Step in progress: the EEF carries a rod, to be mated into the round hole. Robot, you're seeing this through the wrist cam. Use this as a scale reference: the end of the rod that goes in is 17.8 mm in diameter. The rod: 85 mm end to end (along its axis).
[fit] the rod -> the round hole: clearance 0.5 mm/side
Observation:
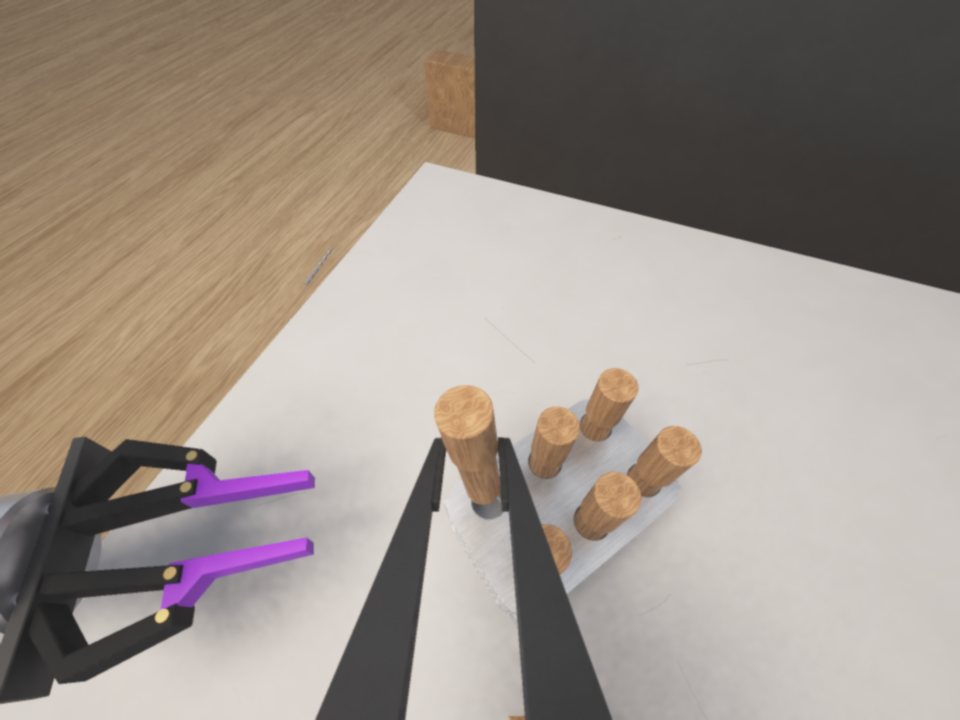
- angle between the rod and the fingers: 59°
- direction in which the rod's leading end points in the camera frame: [0.09, 0.56, 0.82]

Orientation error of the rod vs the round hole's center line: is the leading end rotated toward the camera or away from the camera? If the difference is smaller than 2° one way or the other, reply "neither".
neither
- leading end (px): (483, 486)
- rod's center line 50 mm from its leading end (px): (473, 448)

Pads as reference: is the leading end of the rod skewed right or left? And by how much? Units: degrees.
right, 5°
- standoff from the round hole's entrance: 27 mm

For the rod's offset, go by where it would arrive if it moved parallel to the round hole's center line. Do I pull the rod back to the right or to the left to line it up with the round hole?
right

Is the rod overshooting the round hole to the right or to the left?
left
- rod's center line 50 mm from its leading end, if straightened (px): (484, 450)

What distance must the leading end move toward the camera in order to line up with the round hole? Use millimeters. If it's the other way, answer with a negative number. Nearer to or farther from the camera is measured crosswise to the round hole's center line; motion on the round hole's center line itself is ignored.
0
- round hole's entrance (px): (488, 501)
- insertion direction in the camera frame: [0.00, 0.55, 0.83]
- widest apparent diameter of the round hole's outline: 34 px
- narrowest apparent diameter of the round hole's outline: 33 px
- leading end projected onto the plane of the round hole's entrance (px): (482, 501)

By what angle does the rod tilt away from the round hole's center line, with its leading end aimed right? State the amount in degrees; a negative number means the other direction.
5

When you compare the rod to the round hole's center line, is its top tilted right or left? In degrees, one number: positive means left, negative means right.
5
